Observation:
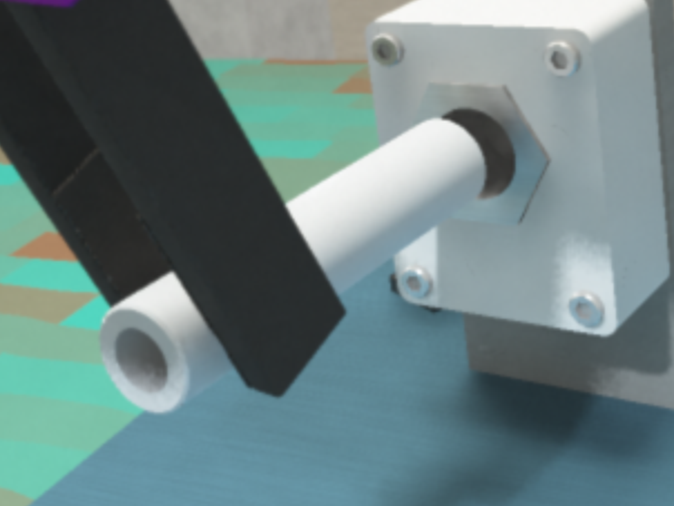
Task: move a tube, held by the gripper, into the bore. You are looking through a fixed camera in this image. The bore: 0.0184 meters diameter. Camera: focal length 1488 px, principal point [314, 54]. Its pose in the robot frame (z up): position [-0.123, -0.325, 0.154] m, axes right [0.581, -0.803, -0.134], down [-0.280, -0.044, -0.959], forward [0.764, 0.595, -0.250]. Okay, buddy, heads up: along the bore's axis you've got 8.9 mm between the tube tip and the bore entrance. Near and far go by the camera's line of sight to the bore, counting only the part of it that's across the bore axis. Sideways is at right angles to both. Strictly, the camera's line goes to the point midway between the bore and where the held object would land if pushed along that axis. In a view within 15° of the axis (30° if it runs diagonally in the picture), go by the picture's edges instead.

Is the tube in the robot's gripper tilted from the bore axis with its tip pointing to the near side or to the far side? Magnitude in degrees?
0°
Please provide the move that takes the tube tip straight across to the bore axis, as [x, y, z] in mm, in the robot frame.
[0.0, -0.6, -1.3]
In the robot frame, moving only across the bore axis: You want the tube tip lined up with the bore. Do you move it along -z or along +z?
-z
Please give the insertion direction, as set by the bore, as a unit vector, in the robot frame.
[1.00, 0.00, 0.00]
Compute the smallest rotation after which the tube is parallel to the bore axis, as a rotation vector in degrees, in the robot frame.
[0, 0, 0]
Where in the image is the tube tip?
[445, 163]
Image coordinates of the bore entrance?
[472, 154]
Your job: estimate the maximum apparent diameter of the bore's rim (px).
98
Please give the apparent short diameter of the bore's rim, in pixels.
77
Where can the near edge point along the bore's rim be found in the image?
[506, 132]
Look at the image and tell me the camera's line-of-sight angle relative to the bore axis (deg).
37
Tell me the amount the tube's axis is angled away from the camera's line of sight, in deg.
38
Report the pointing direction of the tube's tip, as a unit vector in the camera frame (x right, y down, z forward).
[0.58, -0.28, 0.76]
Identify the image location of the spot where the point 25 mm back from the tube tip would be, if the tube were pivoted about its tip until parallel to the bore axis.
[370, 212]
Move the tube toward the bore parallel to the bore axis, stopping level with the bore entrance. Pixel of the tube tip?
[469, 147]
